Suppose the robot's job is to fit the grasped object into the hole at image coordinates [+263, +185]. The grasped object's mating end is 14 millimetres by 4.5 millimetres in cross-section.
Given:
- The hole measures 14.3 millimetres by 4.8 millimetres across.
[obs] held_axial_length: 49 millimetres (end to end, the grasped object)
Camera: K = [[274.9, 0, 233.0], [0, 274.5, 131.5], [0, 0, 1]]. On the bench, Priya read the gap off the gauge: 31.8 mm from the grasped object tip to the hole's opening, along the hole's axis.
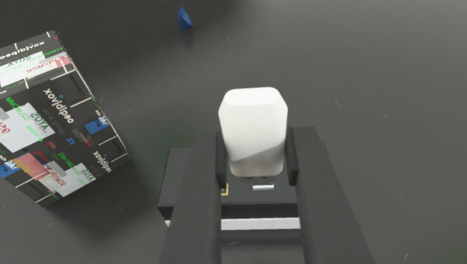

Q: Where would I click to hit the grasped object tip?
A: (257, 177)
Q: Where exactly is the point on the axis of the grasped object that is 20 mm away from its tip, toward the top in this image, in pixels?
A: (255, 152)
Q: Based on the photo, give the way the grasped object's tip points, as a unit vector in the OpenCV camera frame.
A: [0.10, 0.61, 0.79]
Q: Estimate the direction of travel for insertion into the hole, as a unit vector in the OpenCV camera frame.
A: [0.10, 0.66, 0.74]
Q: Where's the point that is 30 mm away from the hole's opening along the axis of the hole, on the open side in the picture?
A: (262, 152)
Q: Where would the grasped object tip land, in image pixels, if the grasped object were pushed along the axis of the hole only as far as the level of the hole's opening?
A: (259, 211)
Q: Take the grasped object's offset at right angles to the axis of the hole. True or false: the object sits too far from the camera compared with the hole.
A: False
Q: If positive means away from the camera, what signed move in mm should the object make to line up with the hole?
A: +15 mm
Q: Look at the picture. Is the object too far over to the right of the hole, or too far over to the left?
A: left
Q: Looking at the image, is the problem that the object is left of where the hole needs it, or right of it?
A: It's left of it.
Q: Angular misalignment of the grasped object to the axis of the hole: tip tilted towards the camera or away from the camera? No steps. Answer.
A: Away
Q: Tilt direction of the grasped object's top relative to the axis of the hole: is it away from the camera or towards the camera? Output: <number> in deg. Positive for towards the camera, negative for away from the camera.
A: +3.9
